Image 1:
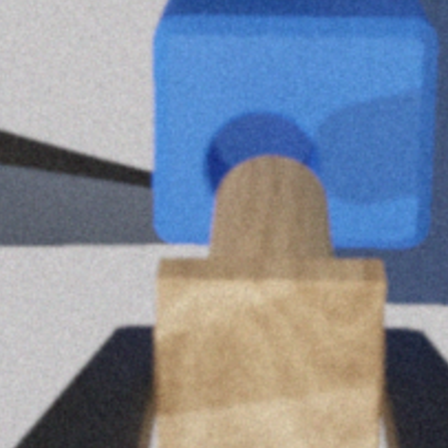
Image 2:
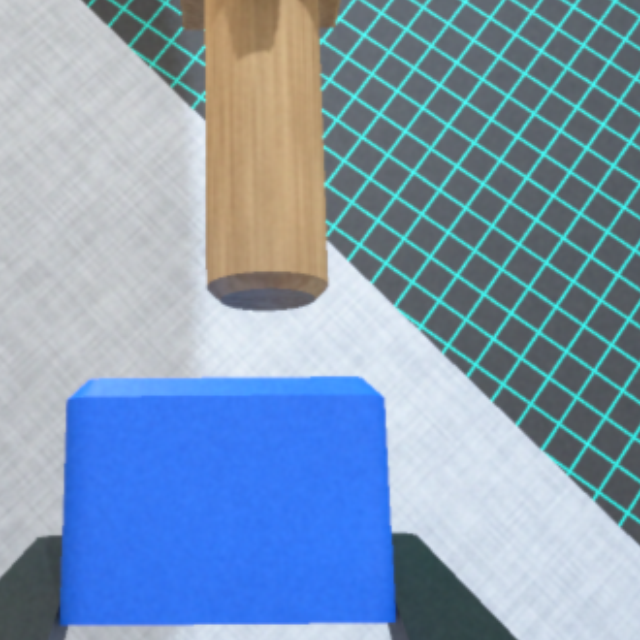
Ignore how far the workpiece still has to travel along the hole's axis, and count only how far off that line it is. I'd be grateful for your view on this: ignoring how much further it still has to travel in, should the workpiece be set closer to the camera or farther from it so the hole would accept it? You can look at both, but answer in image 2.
closer
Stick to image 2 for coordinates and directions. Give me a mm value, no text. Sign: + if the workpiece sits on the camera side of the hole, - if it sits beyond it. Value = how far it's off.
-1
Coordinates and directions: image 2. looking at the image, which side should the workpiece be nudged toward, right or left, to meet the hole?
left
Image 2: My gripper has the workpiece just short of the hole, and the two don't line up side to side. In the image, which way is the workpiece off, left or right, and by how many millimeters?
Right, 1 mm
